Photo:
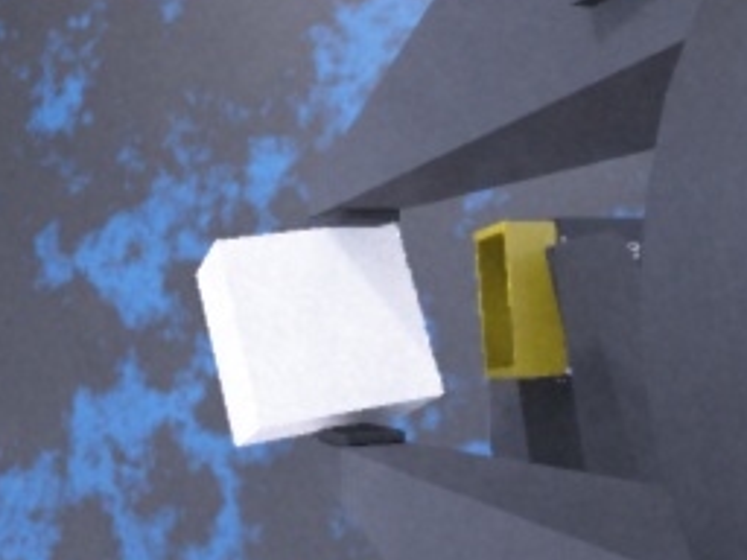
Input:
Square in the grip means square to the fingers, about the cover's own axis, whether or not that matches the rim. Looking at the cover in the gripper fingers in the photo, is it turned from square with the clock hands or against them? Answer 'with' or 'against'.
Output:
against

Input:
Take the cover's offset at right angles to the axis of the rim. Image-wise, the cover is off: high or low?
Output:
Low

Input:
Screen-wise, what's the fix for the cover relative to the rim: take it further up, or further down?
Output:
Take it further up on the screen.

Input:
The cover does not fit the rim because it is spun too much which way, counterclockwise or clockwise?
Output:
counterclockwise

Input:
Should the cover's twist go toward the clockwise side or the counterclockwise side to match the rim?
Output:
clockwise

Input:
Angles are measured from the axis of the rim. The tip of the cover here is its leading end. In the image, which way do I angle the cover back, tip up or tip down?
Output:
Tip down

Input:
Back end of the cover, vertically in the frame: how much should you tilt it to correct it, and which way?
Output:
7°, up

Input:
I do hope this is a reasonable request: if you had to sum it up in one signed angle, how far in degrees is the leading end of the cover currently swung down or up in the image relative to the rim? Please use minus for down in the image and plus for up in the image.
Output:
+7°

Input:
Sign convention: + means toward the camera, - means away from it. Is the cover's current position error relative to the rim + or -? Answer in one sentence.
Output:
The error is -.
